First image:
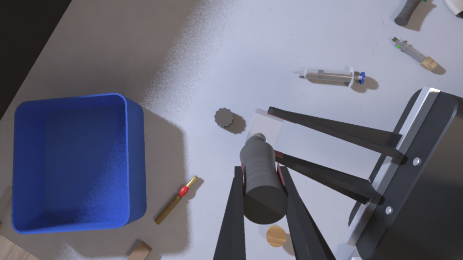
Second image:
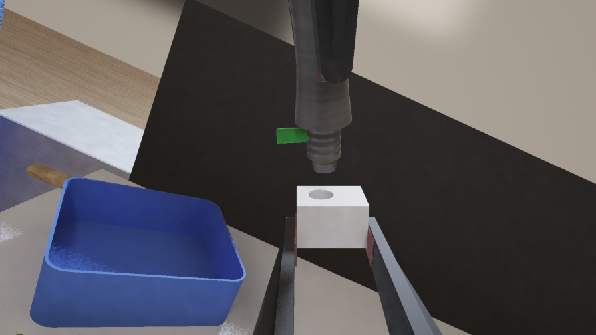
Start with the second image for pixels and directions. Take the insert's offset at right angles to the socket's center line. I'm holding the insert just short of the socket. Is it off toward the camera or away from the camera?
It's off away from the camera.
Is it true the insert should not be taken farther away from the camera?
Yes
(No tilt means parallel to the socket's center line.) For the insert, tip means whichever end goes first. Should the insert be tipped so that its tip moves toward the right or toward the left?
Its tip should move toward the left.
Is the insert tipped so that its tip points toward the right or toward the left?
Its tip points toward the right.
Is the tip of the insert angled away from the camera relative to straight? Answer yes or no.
yes
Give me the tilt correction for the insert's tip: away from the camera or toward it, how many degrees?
Toward the camera, 13°
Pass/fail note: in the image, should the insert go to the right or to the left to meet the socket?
To the left
